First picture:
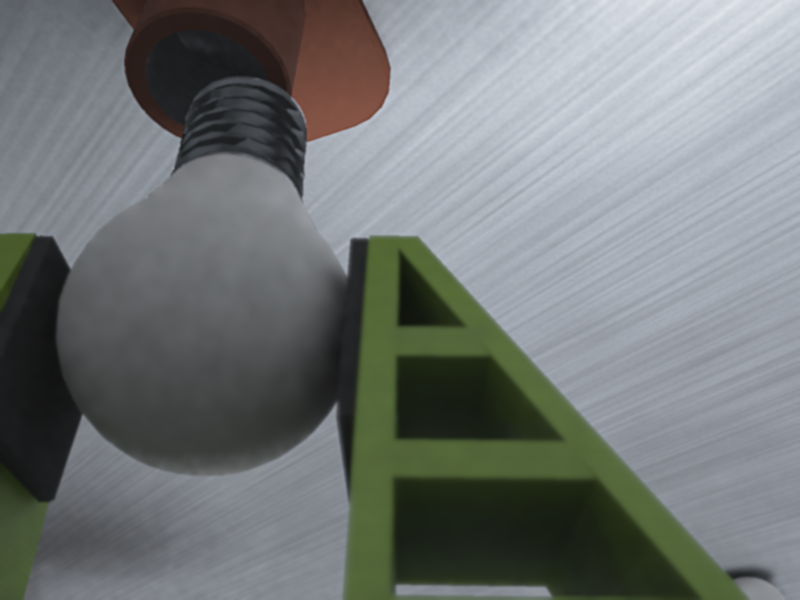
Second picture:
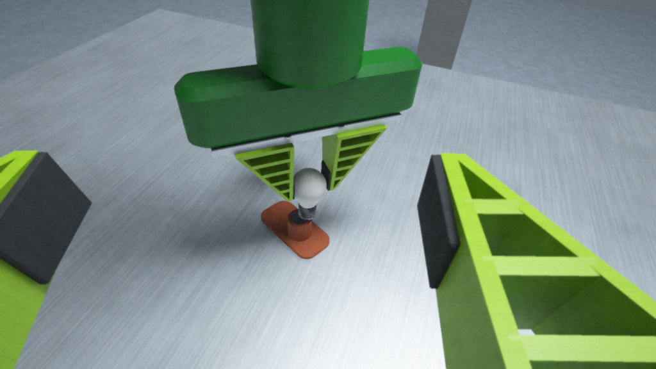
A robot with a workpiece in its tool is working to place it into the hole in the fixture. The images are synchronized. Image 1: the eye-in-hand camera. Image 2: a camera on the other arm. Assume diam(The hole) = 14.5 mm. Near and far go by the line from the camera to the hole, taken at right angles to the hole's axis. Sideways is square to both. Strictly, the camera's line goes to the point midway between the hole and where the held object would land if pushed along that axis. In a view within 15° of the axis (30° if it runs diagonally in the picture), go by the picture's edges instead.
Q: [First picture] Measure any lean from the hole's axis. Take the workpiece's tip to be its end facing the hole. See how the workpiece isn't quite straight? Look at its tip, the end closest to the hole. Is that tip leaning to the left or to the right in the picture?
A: Left
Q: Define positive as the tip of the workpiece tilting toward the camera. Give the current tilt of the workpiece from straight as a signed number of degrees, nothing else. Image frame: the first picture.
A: -2
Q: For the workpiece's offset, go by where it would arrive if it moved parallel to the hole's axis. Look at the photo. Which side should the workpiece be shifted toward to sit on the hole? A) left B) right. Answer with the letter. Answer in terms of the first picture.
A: A
